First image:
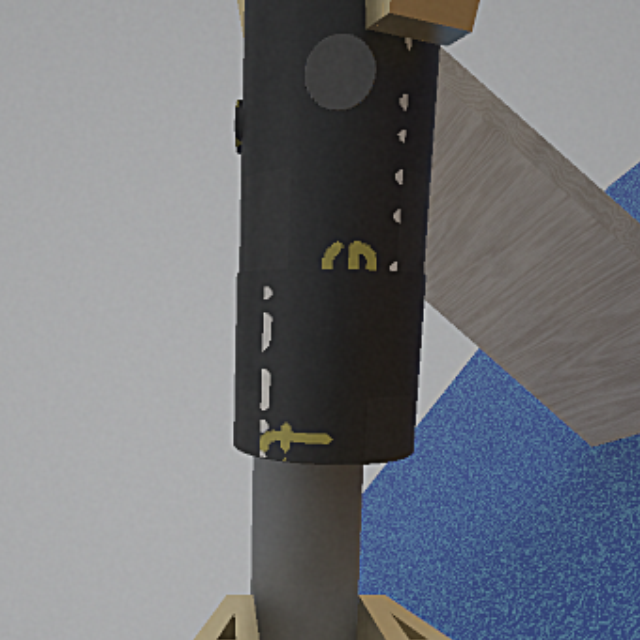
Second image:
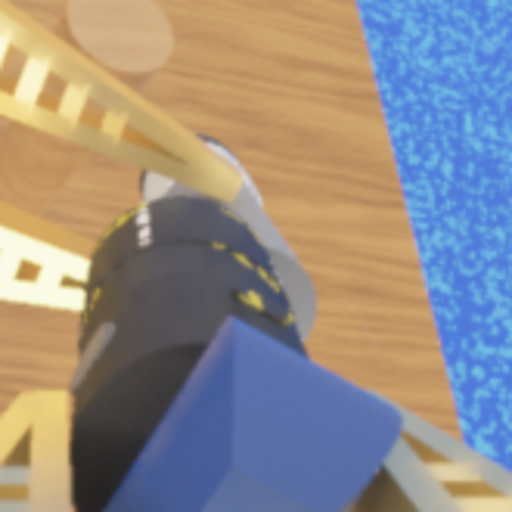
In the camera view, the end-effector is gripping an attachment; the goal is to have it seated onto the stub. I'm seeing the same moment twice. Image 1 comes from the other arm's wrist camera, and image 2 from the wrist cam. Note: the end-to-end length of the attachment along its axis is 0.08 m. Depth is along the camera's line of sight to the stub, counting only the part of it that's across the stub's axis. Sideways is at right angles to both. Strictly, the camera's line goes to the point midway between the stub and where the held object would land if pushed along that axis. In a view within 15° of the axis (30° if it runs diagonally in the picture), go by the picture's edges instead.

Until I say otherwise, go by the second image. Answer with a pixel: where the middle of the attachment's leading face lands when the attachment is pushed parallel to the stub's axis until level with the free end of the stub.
(178, 284)

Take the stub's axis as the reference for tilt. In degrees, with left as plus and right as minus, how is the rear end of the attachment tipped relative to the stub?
+3°

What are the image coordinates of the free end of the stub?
(252, 308)

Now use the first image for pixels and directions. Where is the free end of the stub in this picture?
(308, 446)

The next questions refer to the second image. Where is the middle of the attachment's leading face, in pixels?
(178, 287)

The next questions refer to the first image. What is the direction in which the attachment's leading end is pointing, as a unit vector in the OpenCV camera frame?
[-0.02, 0.98, 0.21]

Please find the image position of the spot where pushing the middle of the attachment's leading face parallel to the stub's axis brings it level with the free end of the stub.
(321, 454)

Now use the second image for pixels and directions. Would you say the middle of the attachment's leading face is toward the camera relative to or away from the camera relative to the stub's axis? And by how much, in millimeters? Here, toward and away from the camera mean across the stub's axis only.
toward, 7.4 mm

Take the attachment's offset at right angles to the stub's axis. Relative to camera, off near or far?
Near

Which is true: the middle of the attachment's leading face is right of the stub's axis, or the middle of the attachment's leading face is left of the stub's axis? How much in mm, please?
left, 8.4 mm

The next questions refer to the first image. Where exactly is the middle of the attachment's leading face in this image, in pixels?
(322, 448)

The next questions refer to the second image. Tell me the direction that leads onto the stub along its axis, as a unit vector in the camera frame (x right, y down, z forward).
[0.04, -0.25, 0.97]

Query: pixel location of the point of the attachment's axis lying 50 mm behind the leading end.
(199, 428)

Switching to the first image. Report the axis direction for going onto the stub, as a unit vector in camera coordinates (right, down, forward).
[-0.01, 0.99, 0.15]

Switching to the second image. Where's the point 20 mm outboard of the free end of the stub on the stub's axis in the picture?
(278, 359)

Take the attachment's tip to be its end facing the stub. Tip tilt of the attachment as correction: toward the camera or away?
As correction, the tip should be tilted 2° toward the camera.

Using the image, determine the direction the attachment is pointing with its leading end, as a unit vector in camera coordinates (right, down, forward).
[0.10, -0.23, 0.97]

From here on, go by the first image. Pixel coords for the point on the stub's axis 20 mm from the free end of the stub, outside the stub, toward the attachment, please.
(311, 322)

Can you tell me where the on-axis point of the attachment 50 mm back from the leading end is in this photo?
(338, 82)

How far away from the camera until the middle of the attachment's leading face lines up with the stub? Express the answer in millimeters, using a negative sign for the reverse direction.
+11.0
